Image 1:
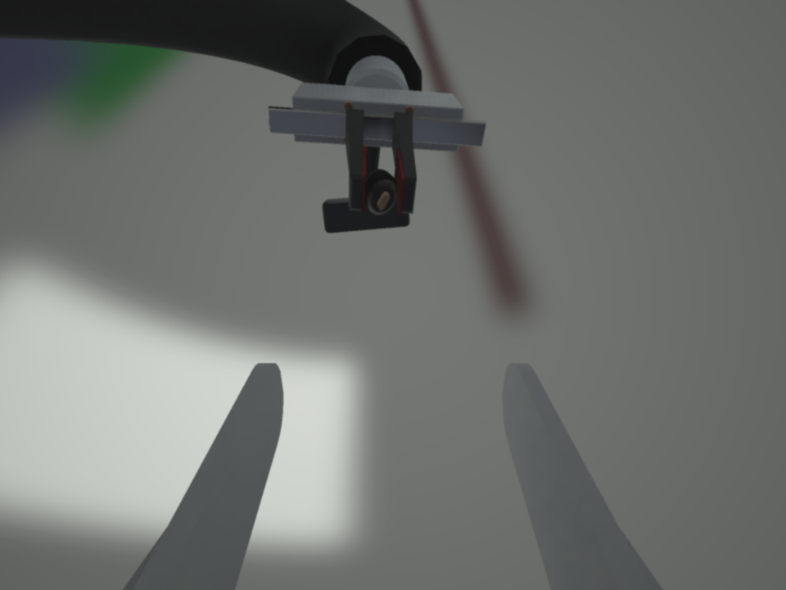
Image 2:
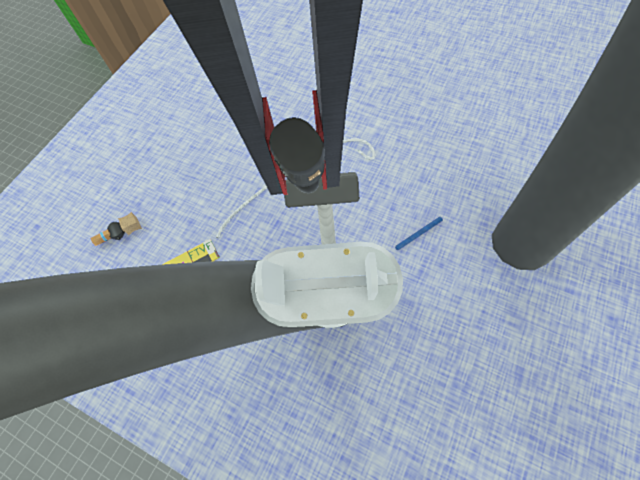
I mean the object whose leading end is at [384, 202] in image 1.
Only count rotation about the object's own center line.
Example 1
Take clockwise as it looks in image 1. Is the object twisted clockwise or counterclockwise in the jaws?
clockwise

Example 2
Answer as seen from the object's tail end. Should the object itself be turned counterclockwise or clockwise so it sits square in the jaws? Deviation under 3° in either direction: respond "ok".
clockwise

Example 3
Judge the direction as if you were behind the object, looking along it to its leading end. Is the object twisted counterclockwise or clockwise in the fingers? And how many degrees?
counterclockwise, 28°

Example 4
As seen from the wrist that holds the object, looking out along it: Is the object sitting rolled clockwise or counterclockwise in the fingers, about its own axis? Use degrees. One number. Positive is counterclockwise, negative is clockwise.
+28
